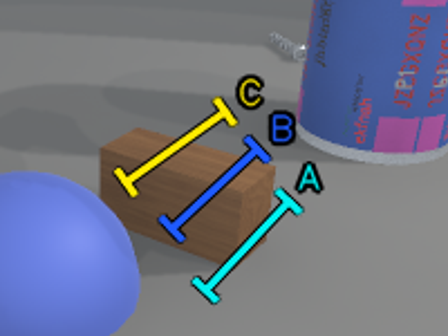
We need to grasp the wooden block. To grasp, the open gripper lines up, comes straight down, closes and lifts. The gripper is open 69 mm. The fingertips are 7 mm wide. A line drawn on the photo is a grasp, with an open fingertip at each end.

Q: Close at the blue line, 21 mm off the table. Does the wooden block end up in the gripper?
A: Yes.
